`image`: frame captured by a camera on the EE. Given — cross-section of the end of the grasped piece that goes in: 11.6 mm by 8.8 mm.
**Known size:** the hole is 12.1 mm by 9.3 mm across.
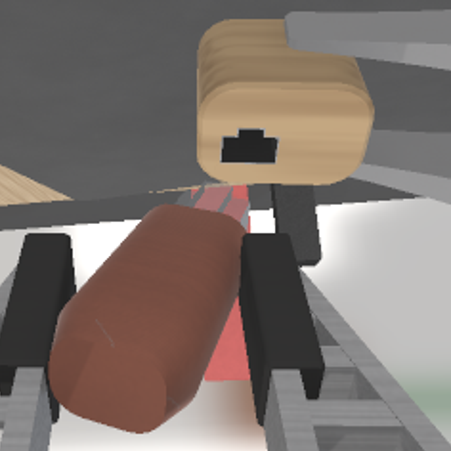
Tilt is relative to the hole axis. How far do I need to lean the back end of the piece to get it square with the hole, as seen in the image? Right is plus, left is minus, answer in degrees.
13°
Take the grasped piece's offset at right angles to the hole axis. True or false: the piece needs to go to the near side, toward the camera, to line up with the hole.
False
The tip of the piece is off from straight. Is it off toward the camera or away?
away
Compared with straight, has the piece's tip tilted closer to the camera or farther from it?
Farther from the camera.
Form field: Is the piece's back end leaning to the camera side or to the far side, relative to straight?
The back end leans 21° to the camera side.
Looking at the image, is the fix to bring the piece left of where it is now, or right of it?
The fix is to bring it right.
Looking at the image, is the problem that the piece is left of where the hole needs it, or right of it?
It's left of it.
